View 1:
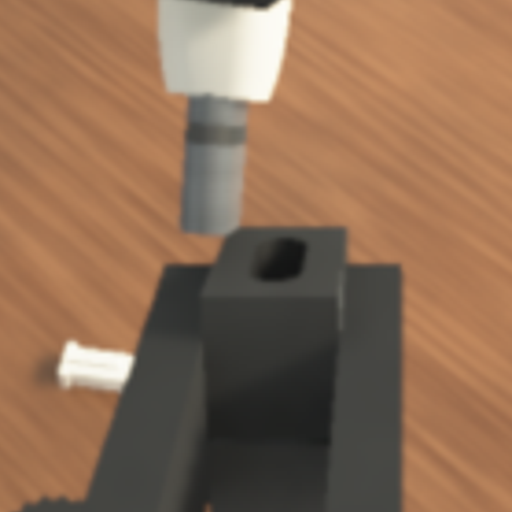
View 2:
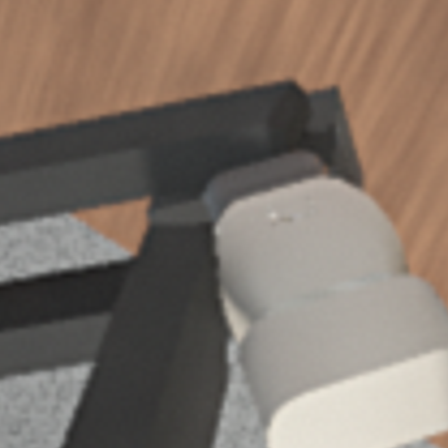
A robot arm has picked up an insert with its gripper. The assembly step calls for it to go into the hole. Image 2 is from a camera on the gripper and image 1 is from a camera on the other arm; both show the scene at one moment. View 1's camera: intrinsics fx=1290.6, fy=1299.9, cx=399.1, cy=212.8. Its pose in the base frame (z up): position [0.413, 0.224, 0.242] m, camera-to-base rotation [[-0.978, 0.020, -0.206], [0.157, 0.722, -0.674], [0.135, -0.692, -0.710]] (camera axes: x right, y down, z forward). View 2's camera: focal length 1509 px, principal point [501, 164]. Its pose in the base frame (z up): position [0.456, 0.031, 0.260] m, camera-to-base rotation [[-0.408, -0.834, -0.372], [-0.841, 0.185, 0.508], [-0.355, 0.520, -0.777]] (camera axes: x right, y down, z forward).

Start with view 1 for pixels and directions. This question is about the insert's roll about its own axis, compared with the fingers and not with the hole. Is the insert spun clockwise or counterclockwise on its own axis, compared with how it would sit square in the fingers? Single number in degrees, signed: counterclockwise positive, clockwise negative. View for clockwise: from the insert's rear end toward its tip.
+10.3
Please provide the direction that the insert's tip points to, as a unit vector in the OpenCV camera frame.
[-0.08, 0.99, 0.08]
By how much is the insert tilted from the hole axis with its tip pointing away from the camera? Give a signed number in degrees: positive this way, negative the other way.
-12.1
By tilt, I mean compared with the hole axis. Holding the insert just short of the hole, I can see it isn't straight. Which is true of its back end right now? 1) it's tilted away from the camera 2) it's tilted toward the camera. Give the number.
1
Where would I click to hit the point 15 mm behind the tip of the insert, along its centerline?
[220, 80]
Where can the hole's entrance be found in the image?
[279, 258]
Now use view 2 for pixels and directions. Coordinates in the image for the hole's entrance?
[255, 242]
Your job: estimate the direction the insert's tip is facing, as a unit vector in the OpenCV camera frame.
[-0.32, -0.34, 0.89]
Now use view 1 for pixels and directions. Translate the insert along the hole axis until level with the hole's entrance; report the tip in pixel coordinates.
[210, 248]
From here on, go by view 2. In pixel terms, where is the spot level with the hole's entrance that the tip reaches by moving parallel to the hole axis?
[265, 175]
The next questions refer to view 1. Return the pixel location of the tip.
[210, 229]
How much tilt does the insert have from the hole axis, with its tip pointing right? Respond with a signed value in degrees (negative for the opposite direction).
-6.2
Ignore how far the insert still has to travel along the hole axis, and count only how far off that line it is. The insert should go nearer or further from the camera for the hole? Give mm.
Nearer, 4.0 mm.
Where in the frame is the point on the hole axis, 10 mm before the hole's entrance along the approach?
[276, 161]
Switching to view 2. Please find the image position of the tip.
[264, 182]
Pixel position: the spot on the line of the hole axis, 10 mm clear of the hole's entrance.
[249, 278]
